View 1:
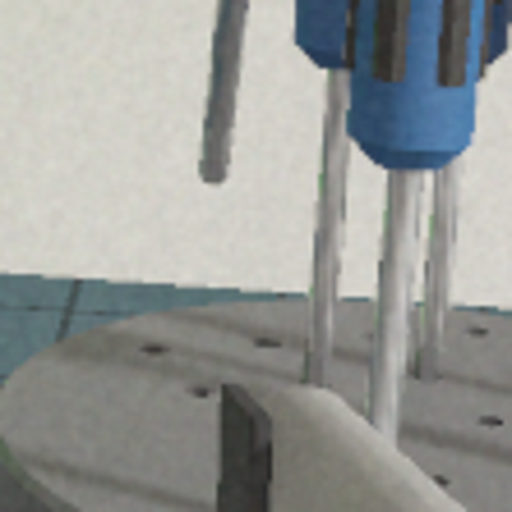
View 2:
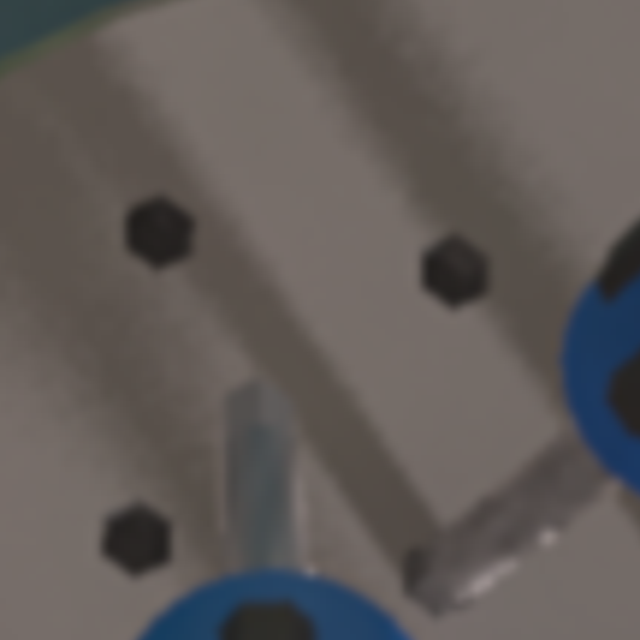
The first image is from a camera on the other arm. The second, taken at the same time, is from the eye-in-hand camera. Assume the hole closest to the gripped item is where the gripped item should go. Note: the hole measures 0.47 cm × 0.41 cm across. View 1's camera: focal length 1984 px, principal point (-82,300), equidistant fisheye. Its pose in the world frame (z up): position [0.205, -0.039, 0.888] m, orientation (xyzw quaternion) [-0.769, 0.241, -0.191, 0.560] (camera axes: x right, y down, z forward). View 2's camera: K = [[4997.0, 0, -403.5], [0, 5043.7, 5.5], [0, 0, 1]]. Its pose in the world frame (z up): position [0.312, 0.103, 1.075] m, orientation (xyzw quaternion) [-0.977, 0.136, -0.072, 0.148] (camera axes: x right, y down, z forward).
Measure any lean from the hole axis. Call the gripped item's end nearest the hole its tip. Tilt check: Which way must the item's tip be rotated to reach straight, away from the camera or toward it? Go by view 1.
The tip must be rotated 30.1° toward the camera.
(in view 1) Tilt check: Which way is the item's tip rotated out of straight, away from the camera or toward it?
The tip is rotated 30.1° away from the camera.
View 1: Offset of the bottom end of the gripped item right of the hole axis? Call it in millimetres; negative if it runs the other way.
0.0
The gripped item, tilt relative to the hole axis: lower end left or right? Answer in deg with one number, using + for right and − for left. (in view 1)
-2.1
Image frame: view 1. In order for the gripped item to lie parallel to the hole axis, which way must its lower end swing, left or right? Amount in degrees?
right, 2.1 degrees
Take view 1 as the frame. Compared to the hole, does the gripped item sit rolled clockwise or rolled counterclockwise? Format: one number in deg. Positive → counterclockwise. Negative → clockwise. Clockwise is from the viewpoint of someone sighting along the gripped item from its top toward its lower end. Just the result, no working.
3.7
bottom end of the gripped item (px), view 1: (212,176)
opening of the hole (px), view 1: (198,391)
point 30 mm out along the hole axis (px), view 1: (212,181)
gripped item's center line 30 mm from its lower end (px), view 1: (232,2)
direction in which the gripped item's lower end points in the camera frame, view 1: [0.02, 0.68, 0.74]
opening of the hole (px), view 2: (137,538)
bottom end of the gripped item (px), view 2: (256,414)
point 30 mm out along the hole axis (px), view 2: (254,417)
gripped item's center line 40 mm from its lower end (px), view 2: (269,637)
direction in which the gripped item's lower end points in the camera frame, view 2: [0.11, -0.16, 0.98]
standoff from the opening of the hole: 30.6 mm
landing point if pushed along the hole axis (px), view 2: (136,538)
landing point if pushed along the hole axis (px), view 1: (197,391)
